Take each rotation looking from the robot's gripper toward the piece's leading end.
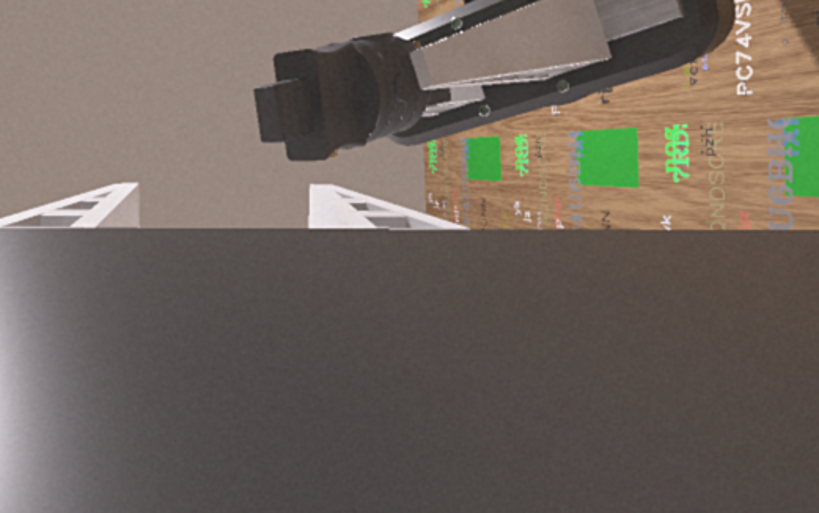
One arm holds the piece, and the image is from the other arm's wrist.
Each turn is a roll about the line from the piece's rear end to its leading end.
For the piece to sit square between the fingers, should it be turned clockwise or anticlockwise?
Clockwise
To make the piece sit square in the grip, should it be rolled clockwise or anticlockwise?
Clockwise
